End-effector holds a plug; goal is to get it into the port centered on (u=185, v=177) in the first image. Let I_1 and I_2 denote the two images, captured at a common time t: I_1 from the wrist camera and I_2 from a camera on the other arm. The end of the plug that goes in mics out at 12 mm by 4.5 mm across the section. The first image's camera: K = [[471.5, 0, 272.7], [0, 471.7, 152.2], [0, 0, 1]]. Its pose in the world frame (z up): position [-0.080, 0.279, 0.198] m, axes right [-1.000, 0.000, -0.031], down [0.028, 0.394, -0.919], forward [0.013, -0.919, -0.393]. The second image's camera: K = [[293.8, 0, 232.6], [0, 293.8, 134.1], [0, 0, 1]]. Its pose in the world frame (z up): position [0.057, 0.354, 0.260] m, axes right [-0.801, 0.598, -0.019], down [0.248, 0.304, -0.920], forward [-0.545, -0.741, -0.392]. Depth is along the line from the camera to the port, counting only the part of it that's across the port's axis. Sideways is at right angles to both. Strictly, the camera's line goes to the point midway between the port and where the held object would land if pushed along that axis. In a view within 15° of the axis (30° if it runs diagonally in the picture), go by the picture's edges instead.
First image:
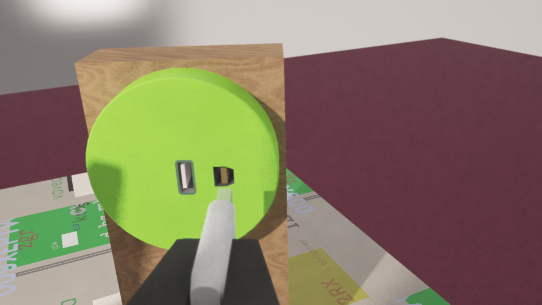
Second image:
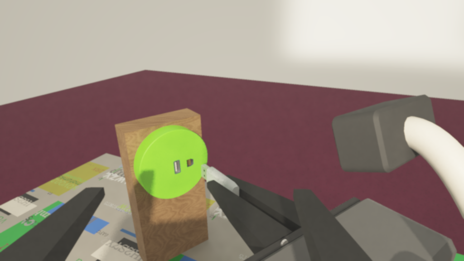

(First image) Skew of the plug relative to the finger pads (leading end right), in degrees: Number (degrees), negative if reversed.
0
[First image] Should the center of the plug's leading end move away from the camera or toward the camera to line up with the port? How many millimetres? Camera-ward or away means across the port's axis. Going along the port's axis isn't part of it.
5.2 mm away
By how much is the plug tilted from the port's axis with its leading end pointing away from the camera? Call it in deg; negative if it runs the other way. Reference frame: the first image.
0
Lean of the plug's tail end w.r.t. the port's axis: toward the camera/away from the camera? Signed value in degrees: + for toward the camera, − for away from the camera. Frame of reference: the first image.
0
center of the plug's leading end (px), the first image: (226, 204)
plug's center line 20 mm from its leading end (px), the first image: (219, 237)
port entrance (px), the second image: (177, 167)
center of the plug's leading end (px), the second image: (203, 170)
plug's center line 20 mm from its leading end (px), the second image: (214, 178)
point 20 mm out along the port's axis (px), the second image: (187, 175)
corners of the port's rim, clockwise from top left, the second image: (174, 162), (178, 160), (180, 171), (175, 173)
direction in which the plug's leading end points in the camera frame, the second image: [-0.60, -0.30, 0.74]
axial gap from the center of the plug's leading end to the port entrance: 20.2 mm
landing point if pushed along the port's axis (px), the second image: (192, 162)
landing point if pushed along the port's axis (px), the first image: (231, 177)
